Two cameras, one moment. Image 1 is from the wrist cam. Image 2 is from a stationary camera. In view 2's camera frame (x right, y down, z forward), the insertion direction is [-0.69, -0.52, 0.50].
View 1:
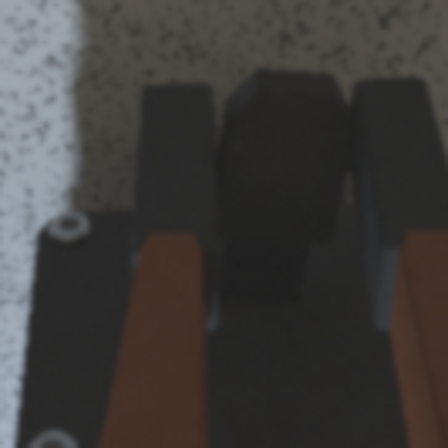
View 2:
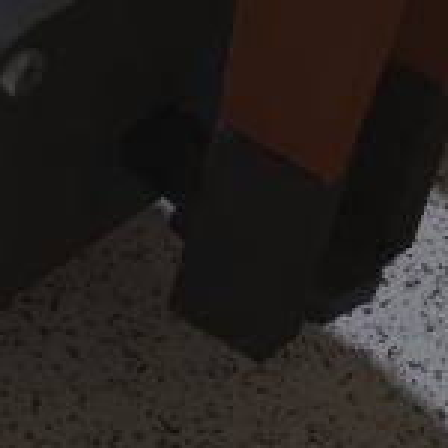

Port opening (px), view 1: (258, 290)
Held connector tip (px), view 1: (258, 283)
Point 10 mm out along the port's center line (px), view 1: (262, 243)
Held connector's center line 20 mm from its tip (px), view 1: (277, 180)
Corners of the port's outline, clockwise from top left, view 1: (216, 278), (298, 277), (302, 302), (218, 303)
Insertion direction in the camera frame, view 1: [0.02, 0.81, 0.59]
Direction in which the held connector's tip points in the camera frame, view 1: [-0.07, 0.84, 0.54]
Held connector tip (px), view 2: (152, 135)
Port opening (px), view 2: (149, 128)
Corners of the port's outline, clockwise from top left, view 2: (124, 132), (181, 95), (173, 124), (117, 160)
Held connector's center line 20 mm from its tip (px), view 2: (258, 221)
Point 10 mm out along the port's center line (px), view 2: (206, 165)
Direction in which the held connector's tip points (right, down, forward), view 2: [-0.62, -0.59, 0.52]
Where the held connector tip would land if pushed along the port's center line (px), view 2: (148, 132)
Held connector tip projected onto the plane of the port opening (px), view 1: (258, 286)

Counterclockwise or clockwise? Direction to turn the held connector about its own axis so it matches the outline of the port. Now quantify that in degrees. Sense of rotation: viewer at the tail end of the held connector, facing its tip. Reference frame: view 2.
2.5° counterclockwise

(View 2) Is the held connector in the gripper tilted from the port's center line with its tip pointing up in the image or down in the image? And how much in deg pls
5.7° up

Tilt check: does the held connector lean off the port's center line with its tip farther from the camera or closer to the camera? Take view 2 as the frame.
Farther

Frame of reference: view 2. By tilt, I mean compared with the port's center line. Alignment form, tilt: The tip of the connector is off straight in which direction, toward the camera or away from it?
The tip is off straight by 2.0° away from the camera.
